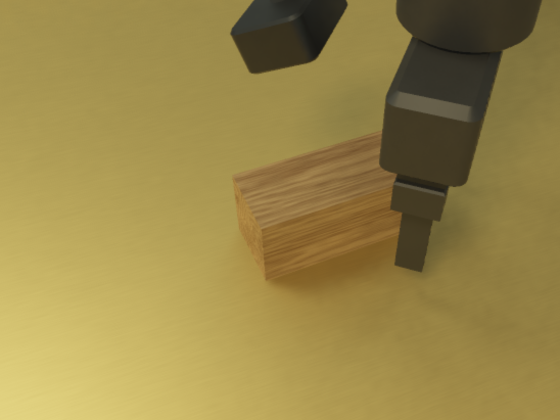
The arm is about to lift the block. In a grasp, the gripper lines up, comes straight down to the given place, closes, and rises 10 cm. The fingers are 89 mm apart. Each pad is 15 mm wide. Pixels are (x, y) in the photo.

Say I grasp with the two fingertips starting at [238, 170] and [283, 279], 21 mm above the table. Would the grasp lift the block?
Yes
